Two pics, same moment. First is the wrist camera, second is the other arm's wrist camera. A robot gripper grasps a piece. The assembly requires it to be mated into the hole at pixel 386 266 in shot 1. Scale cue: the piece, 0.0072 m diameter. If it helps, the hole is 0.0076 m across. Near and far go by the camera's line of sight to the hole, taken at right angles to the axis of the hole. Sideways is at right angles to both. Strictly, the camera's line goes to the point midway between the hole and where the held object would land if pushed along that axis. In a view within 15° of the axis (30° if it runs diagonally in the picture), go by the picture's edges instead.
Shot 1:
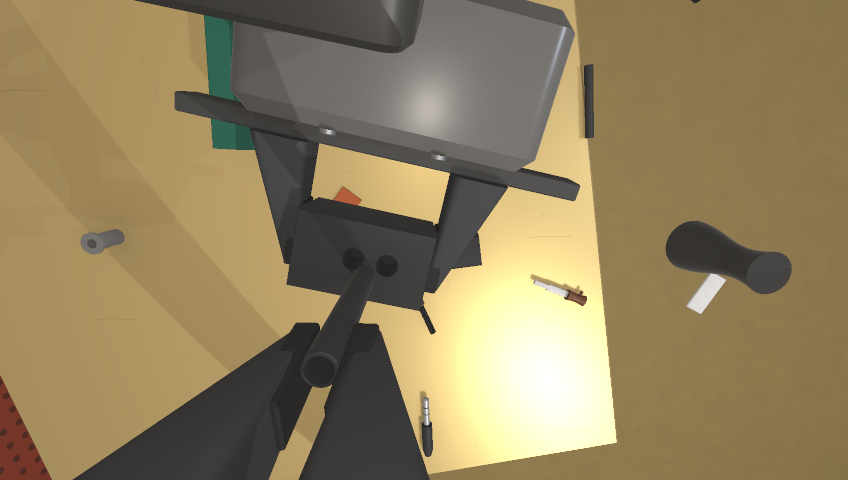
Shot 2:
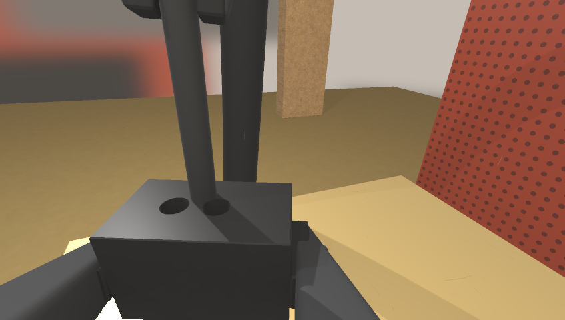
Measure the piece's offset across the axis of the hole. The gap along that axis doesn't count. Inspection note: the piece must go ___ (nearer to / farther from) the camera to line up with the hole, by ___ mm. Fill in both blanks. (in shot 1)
Nearer to, 5.3 mm
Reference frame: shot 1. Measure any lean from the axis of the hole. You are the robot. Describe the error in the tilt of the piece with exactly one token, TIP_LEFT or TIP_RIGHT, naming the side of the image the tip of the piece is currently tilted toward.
TIP_RIGHT
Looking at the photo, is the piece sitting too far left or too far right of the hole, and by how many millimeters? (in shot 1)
Too far left, 6.0 mm
